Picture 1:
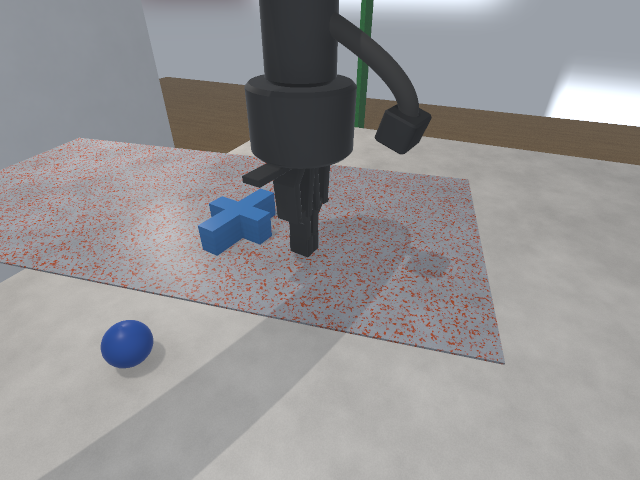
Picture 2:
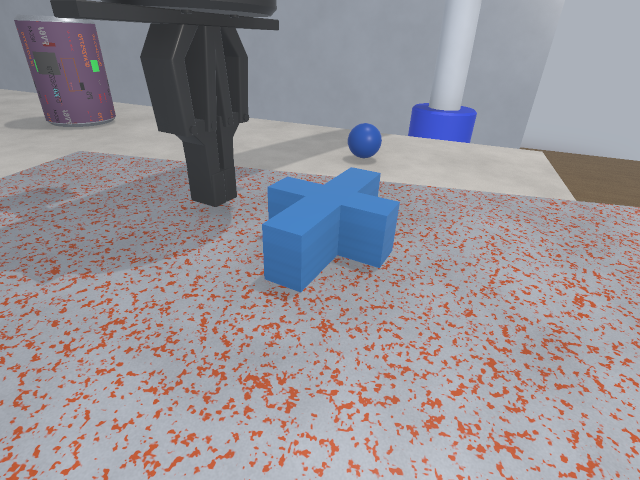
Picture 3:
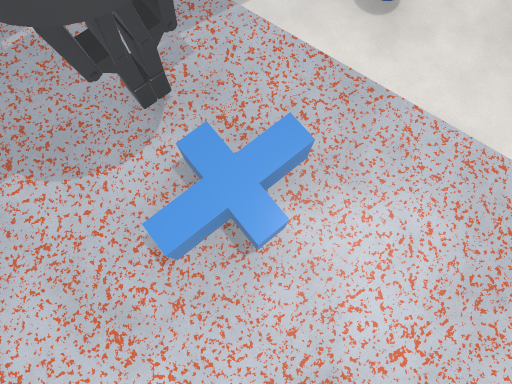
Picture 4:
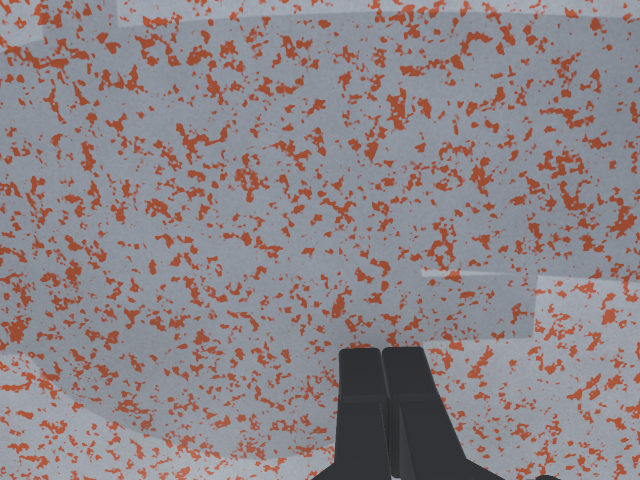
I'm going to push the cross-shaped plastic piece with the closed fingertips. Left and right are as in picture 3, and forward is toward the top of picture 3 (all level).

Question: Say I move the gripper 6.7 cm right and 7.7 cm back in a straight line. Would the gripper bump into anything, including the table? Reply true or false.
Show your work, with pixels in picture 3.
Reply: Path of the gripper's tip: (148, 88) to (258, 211)
Height above the table: 0.7 cm to 0.7 cm
After 4.0 cm, a finger hits the cross-shaped plastic piece at (201, 144).
Answer: true
